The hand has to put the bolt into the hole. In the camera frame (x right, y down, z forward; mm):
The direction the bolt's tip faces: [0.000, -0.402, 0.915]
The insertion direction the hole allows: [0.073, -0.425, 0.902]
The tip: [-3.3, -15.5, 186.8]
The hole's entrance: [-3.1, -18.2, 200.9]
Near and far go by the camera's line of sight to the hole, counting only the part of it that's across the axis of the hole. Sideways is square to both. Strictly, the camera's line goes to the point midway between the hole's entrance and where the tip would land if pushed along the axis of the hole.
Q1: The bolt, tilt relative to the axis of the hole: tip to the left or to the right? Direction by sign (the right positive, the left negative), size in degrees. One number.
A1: -4
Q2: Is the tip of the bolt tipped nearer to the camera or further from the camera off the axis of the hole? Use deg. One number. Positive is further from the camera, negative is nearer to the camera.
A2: 2
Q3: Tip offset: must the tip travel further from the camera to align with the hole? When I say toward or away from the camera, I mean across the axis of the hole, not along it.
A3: yes
